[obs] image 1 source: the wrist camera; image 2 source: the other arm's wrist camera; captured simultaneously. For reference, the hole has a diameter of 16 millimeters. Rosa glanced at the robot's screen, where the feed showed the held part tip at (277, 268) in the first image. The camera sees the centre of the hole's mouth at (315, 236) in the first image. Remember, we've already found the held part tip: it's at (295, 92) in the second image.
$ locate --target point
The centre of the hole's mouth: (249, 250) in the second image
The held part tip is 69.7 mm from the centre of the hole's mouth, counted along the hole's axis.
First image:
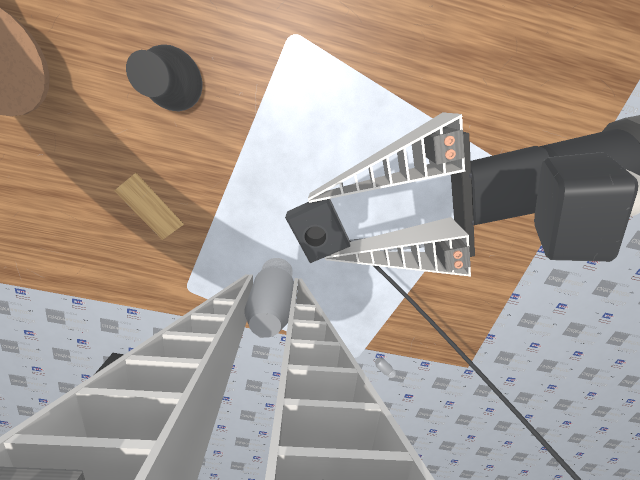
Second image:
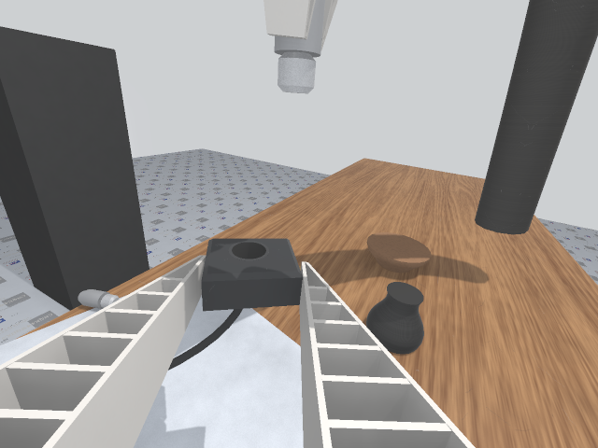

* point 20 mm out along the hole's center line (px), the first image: (314, 247)
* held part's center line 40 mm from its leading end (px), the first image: (265, 323)
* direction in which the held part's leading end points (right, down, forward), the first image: [-0.01, -0.43, 0.90]
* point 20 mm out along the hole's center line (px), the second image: (250, 211)
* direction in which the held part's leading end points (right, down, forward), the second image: [-0.06, 0.91, 0.41]
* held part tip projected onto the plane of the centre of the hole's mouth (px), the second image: (282, 238)
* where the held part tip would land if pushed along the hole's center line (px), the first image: (290, 222)
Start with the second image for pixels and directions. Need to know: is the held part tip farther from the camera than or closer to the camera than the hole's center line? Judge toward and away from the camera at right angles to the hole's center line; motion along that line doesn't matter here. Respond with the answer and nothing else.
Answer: farther
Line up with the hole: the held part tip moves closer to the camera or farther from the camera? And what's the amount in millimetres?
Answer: closer, 14 mm
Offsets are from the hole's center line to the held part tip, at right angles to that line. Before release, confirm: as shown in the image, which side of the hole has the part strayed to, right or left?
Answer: Right
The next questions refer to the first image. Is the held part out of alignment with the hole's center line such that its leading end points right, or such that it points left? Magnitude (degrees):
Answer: left, 1.0 degrees
